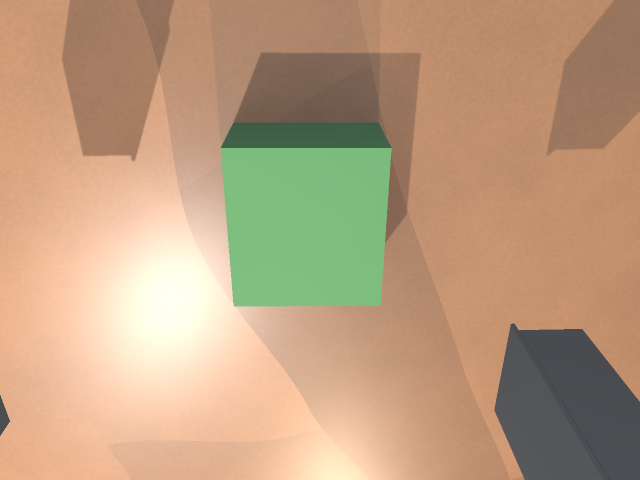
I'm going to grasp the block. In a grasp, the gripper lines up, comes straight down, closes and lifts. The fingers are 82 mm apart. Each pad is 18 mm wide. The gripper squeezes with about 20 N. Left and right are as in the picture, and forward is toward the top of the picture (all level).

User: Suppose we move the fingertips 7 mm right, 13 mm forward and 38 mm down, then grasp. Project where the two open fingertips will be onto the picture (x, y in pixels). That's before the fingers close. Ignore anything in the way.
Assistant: (105, 211) and (485, 205)

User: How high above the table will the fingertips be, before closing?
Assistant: 6 mm

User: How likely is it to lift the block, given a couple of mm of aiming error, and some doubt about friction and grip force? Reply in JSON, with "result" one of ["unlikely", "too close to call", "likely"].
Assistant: {"result": "likely"}
